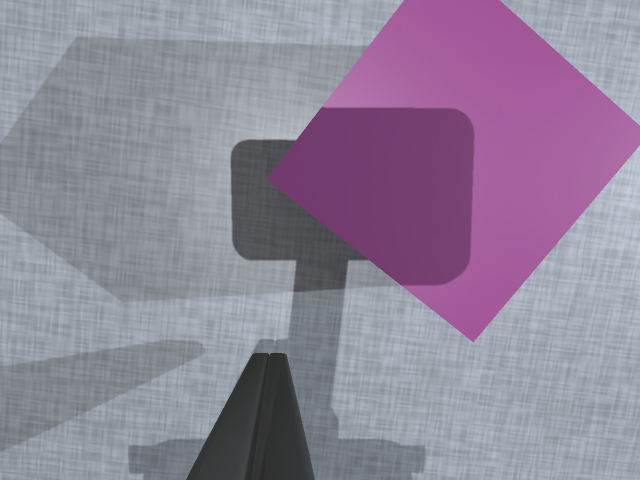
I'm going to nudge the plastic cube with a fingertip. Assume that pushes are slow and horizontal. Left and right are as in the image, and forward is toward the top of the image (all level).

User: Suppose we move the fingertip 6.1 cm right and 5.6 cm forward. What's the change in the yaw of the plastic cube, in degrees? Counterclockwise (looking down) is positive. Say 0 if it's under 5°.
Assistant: 34

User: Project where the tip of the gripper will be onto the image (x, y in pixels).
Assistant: [451, 194]

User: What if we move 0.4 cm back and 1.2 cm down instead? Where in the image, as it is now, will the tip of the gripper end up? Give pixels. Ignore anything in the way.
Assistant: [272, 357]

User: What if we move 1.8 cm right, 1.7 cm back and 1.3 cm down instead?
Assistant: [319, 387]

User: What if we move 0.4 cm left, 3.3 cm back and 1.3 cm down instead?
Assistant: [264, 427]

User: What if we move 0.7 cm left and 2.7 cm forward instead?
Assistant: [247, 282]

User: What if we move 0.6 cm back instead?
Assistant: [269, 373]

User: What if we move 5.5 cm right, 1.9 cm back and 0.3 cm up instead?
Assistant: [428, 412]
